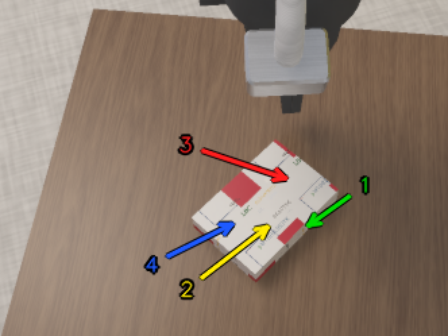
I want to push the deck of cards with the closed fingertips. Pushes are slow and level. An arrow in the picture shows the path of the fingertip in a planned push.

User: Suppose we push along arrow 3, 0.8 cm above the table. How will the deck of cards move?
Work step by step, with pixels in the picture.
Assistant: The push goes from (203, 150) to (285, 178).
In the picture, it goes mostly right.
The center of mass is at (266, 208).
The push's line passes above the center of mass.
Pushing right, above the center of mass, turns it clockwise.
Answer: It slides, and turns clockwise by about 35° (seen from above).
